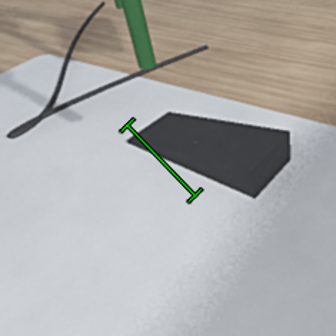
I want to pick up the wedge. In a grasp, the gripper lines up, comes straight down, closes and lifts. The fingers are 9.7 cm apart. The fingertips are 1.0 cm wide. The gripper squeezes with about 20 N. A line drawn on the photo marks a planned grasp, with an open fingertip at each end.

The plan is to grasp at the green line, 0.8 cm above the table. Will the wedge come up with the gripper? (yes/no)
no
